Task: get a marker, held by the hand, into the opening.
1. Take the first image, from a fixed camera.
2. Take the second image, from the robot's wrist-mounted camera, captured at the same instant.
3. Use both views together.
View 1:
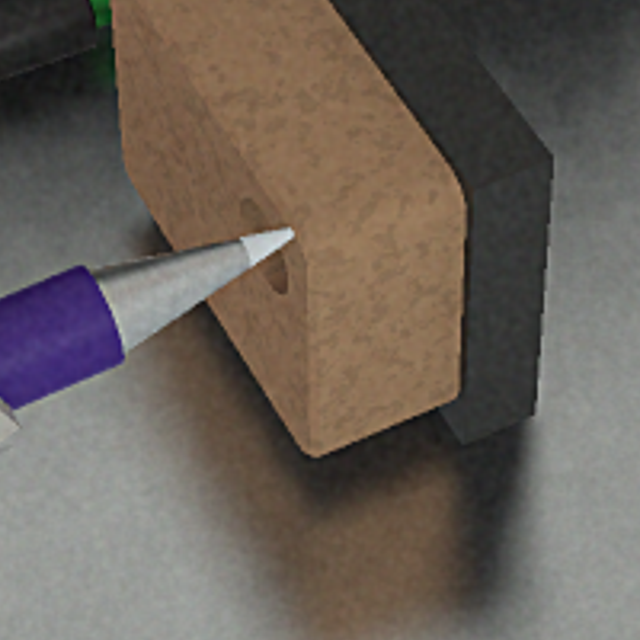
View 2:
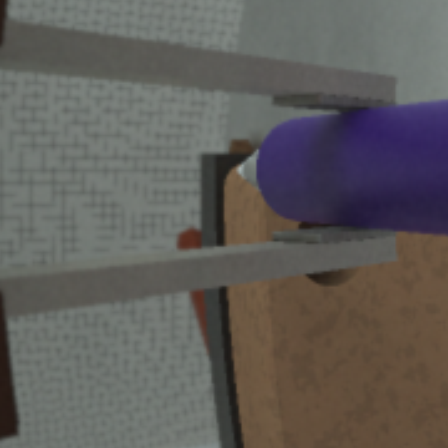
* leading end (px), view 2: (241, 170)
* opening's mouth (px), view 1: (264, 246)
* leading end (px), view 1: (291, 232)
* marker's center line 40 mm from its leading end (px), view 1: (71, 326)
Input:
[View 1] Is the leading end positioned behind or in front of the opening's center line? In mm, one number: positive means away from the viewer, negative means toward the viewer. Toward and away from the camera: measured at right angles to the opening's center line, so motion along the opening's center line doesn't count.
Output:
-27.7
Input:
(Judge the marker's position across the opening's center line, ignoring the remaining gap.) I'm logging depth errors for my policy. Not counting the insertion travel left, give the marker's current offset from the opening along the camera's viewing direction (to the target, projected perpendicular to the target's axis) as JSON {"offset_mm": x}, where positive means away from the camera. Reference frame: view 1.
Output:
{"offset_mm": -27.7}
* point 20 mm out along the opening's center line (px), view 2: (367, 250)
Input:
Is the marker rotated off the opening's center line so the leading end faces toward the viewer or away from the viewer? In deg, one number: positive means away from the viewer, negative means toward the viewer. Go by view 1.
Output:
-1
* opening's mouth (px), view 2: (331, 244)
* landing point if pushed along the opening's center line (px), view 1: (305, 226)
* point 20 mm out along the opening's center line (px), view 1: (159, 288)
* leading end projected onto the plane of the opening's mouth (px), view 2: (237, 170)
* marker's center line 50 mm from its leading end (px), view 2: (332, 169)
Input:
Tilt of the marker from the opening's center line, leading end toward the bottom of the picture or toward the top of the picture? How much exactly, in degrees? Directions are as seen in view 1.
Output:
up, 1°
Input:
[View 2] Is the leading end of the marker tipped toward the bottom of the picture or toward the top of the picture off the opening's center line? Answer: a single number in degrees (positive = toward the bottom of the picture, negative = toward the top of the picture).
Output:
0
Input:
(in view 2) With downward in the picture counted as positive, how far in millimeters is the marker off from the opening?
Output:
-13.3 mm
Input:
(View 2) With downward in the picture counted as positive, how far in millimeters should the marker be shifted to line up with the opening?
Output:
+13.3 mm
